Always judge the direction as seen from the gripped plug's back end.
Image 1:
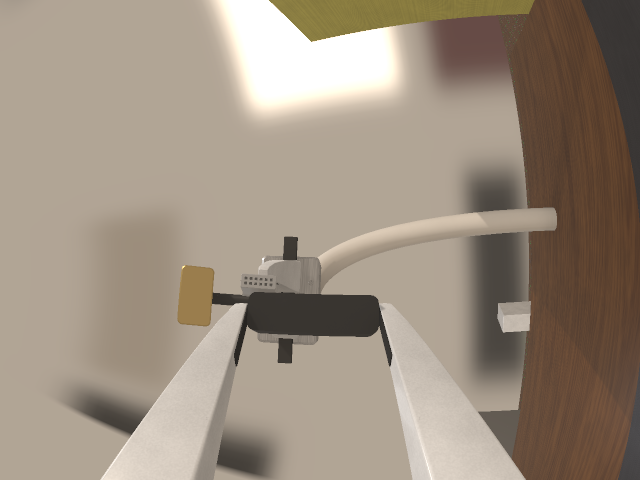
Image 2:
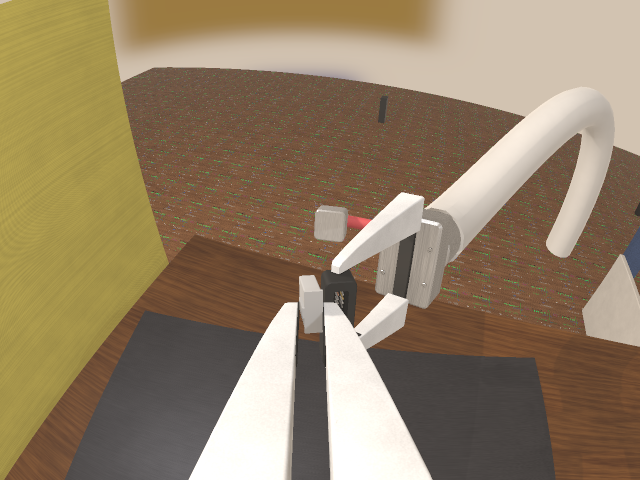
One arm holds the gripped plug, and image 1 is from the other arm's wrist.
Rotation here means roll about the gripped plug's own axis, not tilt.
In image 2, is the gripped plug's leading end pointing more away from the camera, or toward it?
Away
